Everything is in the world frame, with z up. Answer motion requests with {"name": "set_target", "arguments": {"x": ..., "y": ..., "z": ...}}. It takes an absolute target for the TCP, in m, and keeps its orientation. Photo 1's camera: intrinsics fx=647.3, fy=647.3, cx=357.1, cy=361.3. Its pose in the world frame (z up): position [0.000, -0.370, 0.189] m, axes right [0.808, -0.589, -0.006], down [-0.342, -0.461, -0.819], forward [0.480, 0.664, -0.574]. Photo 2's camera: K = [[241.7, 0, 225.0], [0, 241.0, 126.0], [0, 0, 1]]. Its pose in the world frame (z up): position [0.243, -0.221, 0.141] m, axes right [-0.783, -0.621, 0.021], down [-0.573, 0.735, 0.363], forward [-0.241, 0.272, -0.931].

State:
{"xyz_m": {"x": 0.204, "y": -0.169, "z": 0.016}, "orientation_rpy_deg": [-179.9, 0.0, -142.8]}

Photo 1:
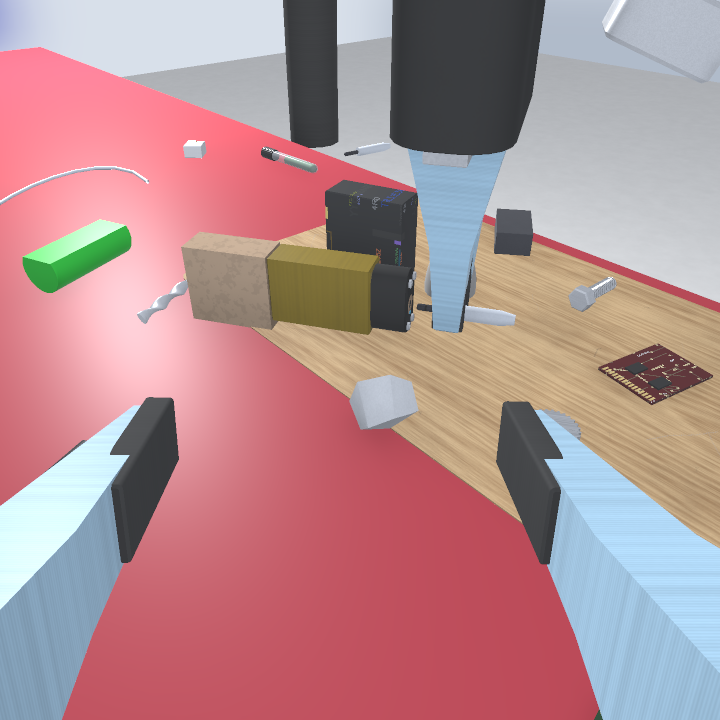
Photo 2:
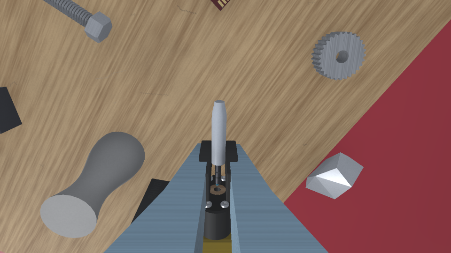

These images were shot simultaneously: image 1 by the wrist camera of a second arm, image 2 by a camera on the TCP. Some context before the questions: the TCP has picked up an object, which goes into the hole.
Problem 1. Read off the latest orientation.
[-179.9, 0.0, -142.8]
